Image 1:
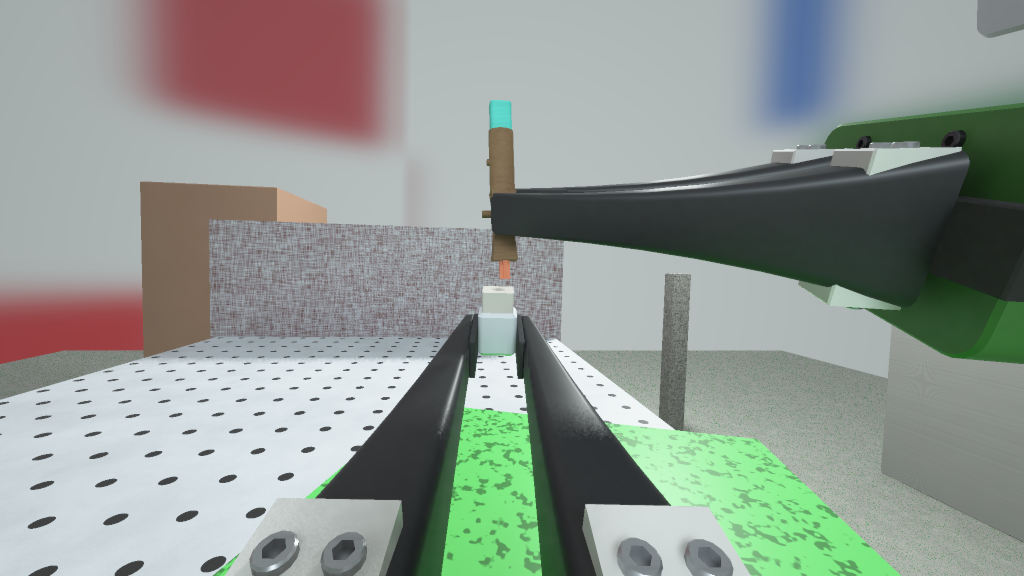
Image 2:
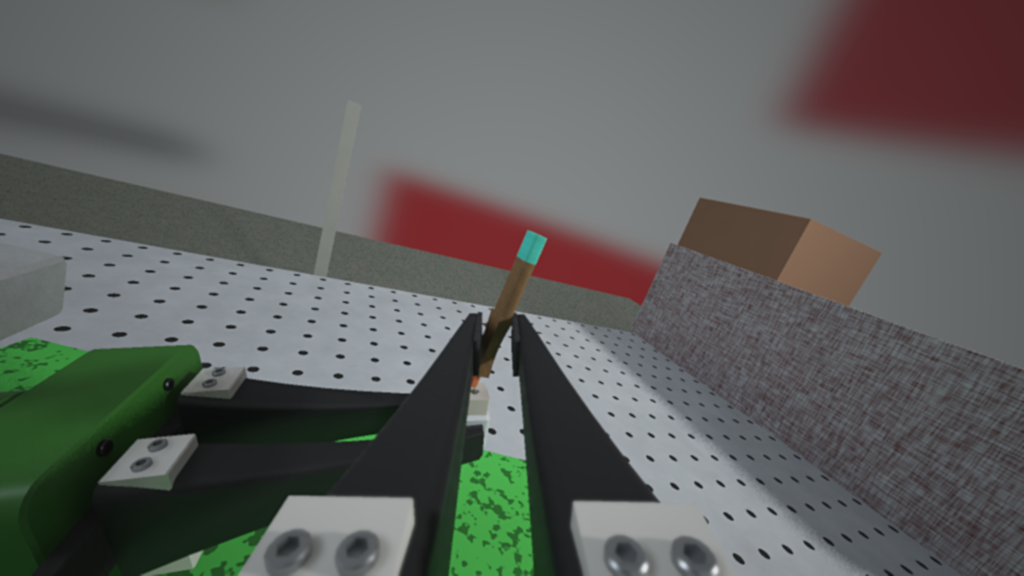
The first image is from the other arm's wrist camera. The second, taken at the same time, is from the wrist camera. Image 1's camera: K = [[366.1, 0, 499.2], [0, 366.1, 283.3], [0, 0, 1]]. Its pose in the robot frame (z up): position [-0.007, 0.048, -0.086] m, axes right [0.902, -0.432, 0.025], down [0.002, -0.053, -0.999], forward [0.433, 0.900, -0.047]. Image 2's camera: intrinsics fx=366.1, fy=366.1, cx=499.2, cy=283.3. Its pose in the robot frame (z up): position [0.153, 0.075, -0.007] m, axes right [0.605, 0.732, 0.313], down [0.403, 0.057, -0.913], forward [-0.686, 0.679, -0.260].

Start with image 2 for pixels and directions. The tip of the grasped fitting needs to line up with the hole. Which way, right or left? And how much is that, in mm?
right, 1 mm

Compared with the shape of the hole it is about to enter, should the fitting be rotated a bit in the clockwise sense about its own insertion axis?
Yes

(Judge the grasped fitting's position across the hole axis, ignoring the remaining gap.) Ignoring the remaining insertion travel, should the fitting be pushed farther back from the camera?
Yes.

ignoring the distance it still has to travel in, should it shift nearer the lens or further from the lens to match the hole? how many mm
further from the lens, 3 mm

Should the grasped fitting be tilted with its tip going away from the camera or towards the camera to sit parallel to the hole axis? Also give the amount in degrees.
away, 6.6 deg

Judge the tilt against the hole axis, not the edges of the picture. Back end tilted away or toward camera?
away

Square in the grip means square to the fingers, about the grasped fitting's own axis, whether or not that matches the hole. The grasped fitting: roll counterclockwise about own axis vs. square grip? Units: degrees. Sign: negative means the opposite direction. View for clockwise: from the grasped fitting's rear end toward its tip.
25.3
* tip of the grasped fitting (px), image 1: [504, 278]
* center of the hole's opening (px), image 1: [498, 289]
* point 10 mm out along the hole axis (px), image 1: [498, 264]
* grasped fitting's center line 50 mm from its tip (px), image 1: [501, 152]
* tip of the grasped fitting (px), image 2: [471, 385]
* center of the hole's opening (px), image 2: [474, 391]
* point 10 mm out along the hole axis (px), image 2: [477, 371]
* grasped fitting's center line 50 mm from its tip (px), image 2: [517, 279]
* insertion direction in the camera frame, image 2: [-0.16, 0.94, 0.31]
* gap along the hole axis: 5 mm
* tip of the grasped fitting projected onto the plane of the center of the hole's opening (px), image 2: [470, 394]
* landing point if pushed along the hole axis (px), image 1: [504, 290]

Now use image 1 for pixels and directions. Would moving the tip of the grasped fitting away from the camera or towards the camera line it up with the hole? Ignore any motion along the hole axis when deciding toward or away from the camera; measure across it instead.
away

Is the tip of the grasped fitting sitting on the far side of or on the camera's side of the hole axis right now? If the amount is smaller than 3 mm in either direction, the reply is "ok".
ok
